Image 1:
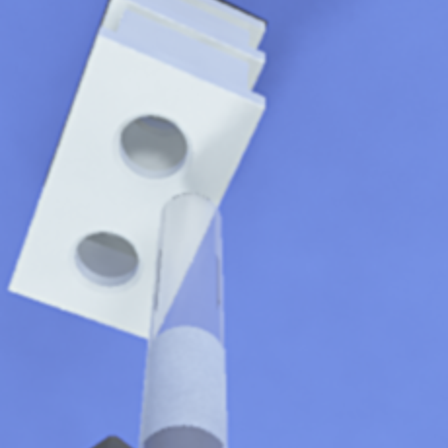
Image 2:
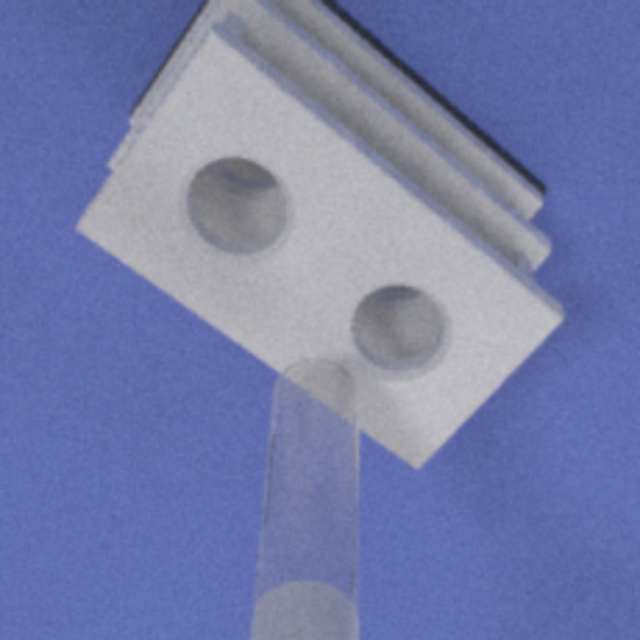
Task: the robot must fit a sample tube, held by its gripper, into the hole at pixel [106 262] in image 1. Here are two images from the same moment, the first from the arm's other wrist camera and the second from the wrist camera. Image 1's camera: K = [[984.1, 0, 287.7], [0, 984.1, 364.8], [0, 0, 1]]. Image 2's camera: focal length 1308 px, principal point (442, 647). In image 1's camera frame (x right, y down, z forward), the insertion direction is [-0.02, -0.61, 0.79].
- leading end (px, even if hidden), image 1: (190, 219)
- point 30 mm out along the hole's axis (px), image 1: (88, 336)
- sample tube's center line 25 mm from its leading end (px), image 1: (188, 275)
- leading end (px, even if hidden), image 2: (315, 392)
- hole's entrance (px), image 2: (236, 210)
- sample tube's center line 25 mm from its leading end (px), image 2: (311, 486)
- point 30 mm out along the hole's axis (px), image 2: (212, 296)
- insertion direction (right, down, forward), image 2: [-0.01, -0.64, 0.76]
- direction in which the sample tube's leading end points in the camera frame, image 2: [-0.05, -0.69, 0.72]
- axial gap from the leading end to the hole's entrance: 10.8 mm
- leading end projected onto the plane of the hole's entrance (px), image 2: (320, 360)
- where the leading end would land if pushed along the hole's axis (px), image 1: (192, 195)
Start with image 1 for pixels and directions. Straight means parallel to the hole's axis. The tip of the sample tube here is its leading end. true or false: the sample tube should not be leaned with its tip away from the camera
true
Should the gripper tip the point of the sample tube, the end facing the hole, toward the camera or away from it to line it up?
Toward the camera
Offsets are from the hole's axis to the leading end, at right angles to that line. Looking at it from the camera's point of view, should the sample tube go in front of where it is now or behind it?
behind
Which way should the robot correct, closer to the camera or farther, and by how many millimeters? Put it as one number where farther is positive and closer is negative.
+22.3 mm
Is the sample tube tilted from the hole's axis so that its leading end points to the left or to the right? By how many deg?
2 deg left
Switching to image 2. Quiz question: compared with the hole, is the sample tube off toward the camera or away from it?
Away from it
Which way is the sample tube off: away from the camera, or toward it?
away
